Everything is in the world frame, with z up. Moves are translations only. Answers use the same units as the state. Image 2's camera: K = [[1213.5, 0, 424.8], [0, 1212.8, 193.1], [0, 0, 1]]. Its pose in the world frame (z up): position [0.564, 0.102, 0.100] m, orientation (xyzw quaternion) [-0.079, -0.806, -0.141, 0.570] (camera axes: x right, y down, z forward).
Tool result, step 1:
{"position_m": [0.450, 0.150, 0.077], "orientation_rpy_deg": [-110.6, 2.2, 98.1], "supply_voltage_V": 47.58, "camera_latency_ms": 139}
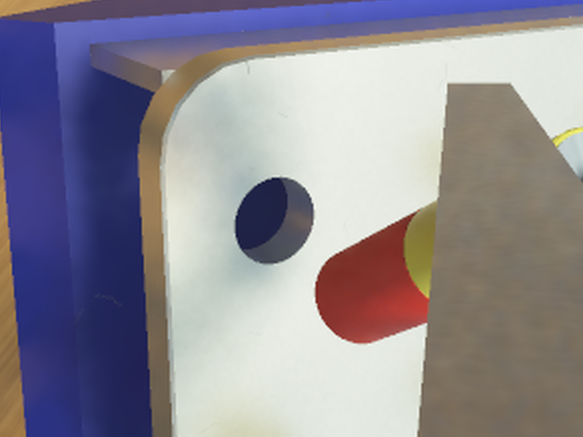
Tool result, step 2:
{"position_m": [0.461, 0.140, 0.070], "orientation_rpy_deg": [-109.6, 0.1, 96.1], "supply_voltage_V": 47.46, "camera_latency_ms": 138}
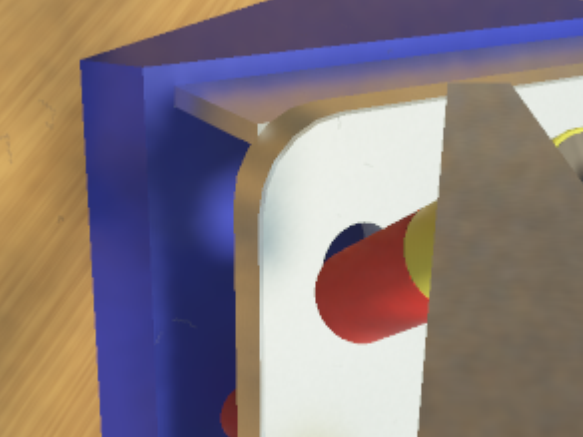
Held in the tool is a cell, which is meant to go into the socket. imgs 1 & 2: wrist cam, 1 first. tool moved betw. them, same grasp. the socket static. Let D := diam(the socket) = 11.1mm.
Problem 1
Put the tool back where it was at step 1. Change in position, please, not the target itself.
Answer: [-0.011, 0.010, 0.007]

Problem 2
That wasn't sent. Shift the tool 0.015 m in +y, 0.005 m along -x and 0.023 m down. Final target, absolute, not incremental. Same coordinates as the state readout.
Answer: [0.456, 0.155, 0.047]
